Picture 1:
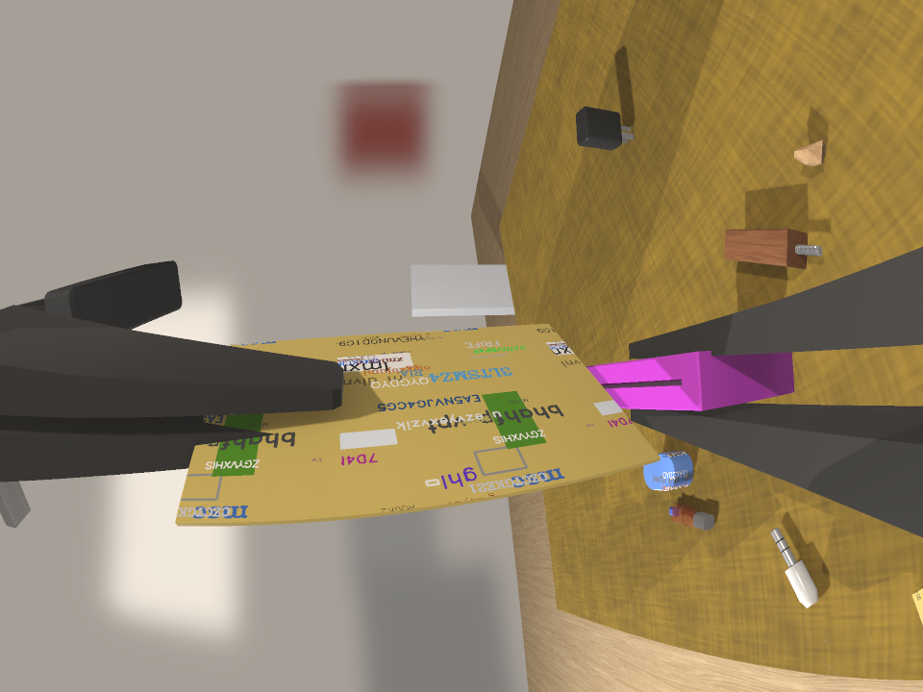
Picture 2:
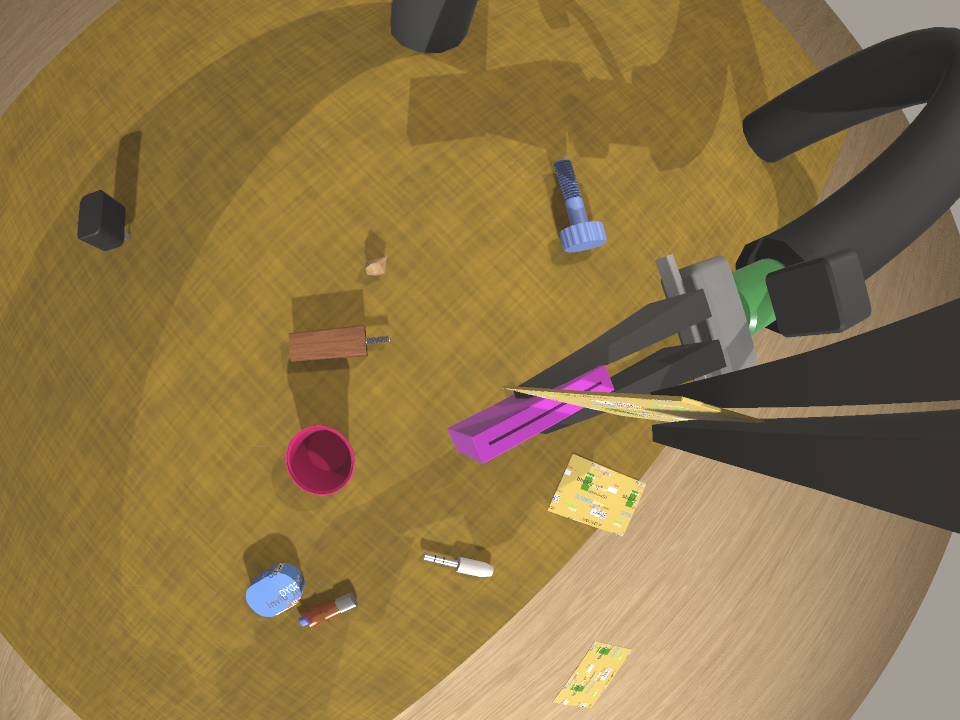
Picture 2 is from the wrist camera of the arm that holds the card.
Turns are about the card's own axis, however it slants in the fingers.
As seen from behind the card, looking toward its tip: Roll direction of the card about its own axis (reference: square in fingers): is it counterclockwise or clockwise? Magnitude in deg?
clockwise, 15°
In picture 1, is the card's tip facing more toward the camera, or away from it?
away
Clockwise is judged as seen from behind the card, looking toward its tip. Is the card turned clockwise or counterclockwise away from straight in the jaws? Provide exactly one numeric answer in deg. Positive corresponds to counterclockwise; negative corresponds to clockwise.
-15
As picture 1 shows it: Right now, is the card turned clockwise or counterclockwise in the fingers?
clockwise
